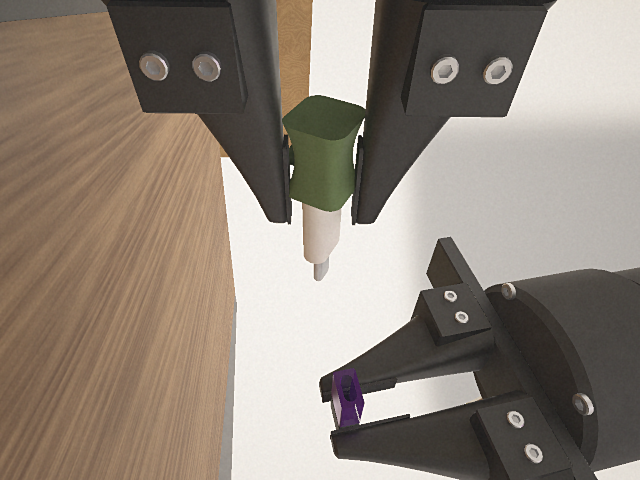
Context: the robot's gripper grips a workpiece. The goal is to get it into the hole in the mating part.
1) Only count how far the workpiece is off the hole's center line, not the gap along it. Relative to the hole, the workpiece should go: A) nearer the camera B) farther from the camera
A
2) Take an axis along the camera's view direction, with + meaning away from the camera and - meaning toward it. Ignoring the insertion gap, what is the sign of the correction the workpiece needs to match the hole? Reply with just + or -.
-
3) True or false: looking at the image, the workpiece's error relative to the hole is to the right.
False
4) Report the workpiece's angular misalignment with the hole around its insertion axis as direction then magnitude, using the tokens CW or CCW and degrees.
CW 41
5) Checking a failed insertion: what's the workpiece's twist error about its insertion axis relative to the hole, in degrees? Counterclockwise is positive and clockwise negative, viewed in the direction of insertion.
-41°
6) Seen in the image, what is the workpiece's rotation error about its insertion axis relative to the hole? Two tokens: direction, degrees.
clockwise 41
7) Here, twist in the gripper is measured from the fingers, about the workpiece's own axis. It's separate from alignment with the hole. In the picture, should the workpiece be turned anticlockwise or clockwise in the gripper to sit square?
anticlockwise
